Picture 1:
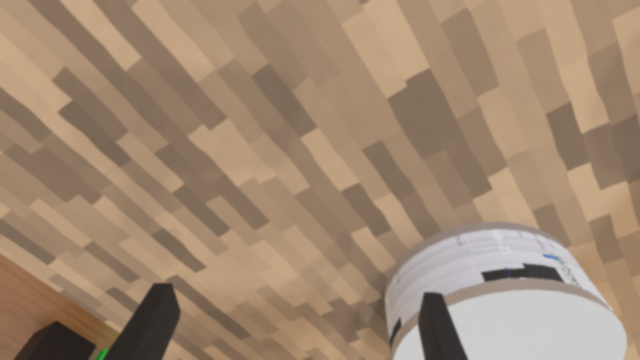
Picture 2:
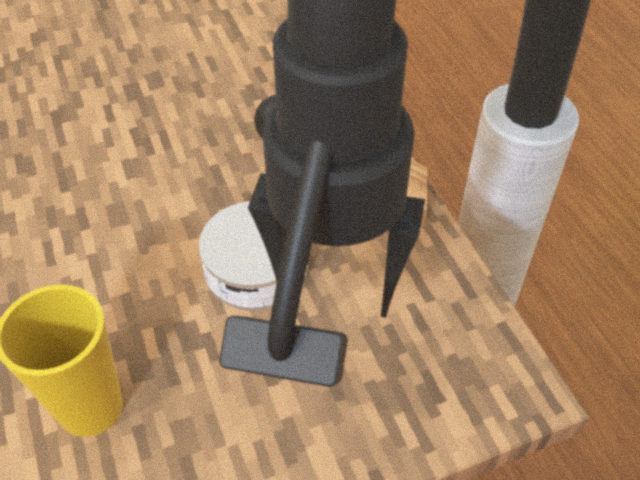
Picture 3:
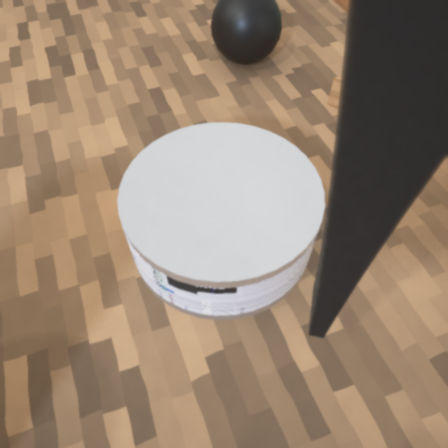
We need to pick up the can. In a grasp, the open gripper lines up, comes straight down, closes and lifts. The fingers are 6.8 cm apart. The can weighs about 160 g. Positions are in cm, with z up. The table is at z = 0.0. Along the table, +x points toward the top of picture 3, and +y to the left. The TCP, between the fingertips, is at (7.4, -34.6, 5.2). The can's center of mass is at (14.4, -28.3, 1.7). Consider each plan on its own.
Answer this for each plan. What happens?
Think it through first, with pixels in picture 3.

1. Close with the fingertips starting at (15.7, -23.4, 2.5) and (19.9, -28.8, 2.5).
Open fingertips: (112, 182) and (229, 121)
Their height above the table: 2.5 cm
Way in: clear.
The fingers overlap it by 1.0 cm from their tips.
They only catch its edge, so the first finger pushes it aside.
Answer: A finger catches its edge, and pushes it aside.

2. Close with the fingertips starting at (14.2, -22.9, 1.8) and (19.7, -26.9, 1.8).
Open fingertips: (99, 219) and (193, 135)
Their height above the table: 1.8 cm
Way in: clear.
The fingers overlap it by 1.7 cm from their tips.
They meet a corner or a slope.
That's too steep for friction to hold.
Answer: It slips out as the fingers close.
